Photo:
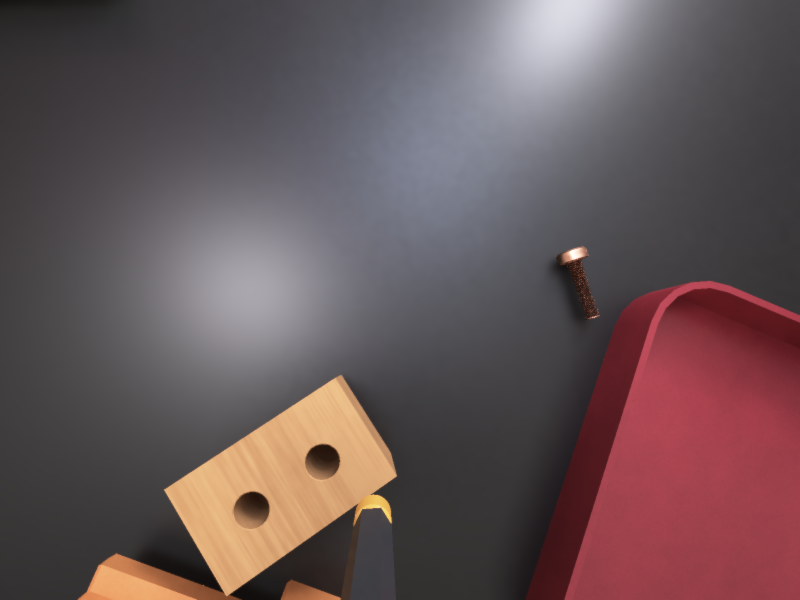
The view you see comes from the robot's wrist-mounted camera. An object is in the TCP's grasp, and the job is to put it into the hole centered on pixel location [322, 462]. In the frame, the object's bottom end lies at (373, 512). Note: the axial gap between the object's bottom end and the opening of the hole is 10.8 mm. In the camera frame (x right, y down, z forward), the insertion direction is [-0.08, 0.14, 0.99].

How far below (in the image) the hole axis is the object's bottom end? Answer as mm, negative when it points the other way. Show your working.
Leading end at (373, 512), hole at (322, 462)
Gap along the axis ≈ 10.8 mm
Pushed straight in, it lands at (372, 499)
Its miss has a component of 38.3 px down in the image
Scale that way ≈ 3.62 px/mm
Offset = 38.3 / 3.62 = 10.6 mm
Final answer: 10.6

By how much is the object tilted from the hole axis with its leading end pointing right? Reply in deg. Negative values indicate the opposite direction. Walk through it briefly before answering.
Leading end at (373, 512)
30 mm back along its center line: (370, 562)
If it were straight, that would be at (375, 563)
The difference has a component of 5.4 px left
At about 5.07 px/mm, that's 5.4 / 5.07 = 1.1 mm
Its tail end leans asin(1.1 / 30) = 2° that way, so its leading end points right
Final answer: 2
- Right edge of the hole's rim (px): (339, 461)
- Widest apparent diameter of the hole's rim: 36 px
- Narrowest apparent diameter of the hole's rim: 34 px
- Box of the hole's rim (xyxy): [305, 444, 339, 480]
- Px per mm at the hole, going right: 3.5
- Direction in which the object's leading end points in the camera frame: [-0.04, 0.14, 0.99]
